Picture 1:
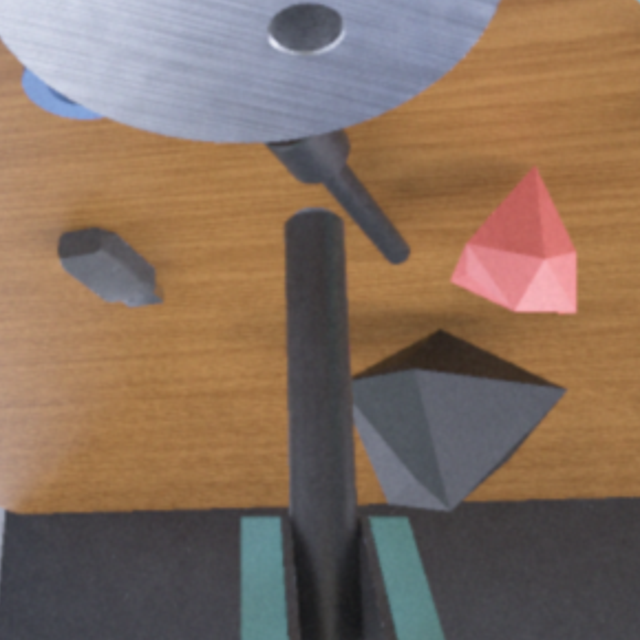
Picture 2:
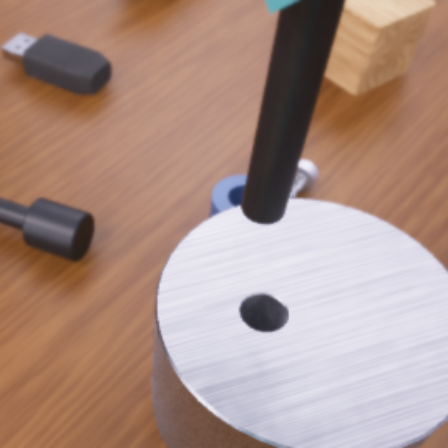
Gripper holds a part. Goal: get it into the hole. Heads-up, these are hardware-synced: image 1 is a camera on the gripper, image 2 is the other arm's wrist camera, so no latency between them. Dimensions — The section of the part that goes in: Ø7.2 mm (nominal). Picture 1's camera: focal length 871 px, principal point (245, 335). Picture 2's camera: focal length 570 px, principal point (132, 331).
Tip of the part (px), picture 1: (313, 216)
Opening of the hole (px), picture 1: (306, 30)
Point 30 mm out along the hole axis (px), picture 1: (312, 252)
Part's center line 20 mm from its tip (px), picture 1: (319, 376)
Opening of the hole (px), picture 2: (264, 312)
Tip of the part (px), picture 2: (261, 213)
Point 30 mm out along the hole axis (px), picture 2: (299, 196)
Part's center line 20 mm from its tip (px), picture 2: (287, 107)
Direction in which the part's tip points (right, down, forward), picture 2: [0.01, 0.56, 0.83]
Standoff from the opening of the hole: 2.27 cm
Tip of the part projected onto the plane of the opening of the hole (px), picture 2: (241, 296)
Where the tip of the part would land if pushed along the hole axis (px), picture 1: (309, 58)
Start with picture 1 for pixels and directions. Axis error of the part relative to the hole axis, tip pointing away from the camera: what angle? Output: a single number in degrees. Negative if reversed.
0
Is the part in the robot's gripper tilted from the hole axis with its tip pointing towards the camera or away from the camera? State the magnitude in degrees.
0 degrees
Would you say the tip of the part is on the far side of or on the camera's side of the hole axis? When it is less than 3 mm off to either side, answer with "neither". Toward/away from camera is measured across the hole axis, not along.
Far side
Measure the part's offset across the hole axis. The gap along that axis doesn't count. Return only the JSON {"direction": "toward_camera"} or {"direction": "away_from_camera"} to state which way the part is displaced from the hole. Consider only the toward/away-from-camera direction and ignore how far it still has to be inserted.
{"direction": "away_from_camera"}
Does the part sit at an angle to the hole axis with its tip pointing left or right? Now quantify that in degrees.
0 degrees
